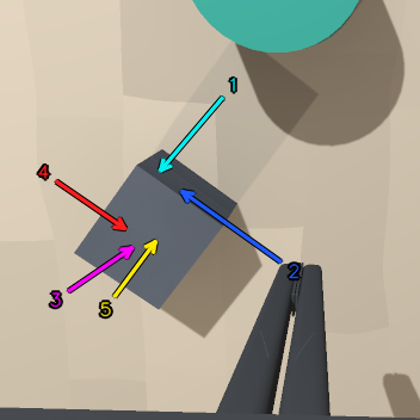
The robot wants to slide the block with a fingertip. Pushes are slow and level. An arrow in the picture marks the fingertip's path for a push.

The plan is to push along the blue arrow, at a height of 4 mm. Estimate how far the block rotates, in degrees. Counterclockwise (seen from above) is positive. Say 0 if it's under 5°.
37
